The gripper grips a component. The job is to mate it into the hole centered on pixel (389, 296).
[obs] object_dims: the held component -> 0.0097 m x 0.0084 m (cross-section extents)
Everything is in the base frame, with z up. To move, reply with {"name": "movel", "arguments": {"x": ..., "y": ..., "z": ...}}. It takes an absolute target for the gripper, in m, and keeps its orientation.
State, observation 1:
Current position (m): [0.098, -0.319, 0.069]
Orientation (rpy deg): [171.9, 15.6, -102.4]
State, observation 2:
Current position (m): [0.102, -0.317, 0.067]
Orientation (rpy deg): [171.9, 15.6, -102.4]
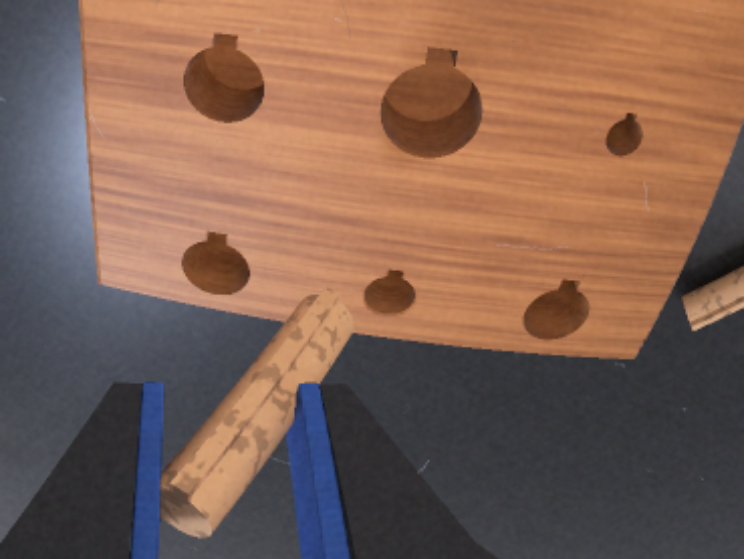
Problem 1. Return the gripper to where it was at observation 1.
{"name": "movel", "arguments": {"x": 0.098, "y": -0.319, "z": 0.069}}
